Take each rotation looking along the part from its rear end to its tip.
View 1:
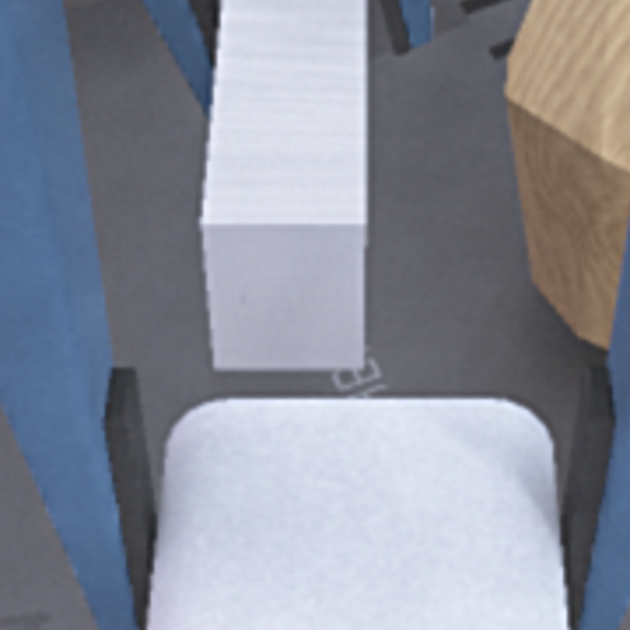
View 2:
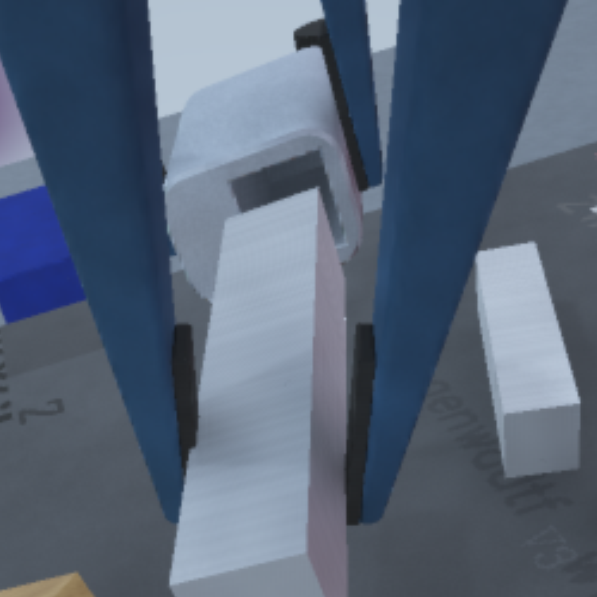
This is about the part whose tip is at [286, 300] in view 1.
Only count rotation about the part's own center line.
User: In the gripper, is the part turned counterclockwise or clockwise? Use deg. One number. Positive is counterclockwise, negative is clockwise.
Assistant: 19
